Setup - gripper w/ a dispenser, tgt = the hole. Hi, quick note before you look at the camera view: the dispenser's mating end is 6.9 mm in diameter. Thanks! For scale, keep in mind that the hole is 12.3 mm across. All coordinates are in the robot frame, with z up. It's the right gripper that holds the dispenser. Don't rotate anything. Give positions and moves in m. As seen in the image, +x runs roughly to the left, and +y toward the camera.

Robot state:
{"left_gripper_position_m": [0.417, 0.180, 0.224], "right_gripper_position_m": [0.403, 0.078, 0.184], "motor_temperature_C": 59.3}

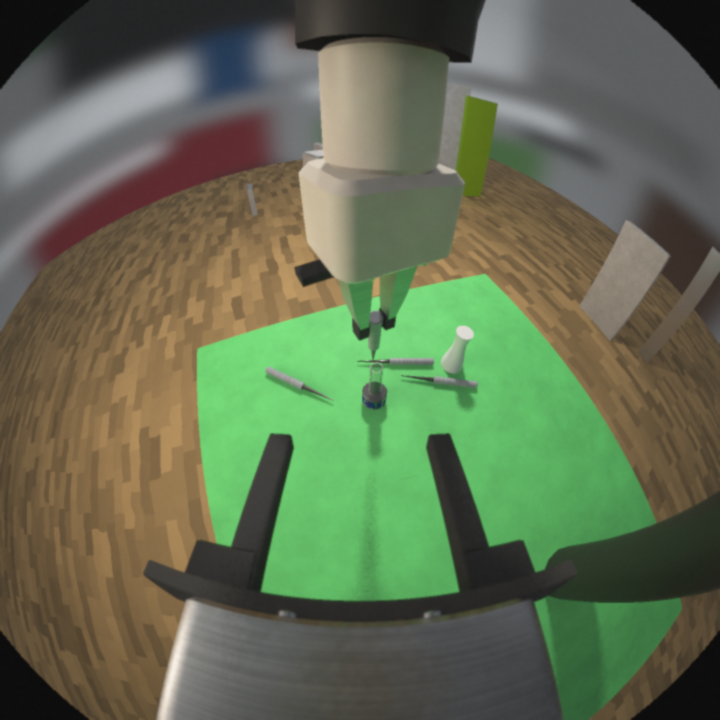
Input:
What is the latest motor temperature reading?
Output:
59.3 C
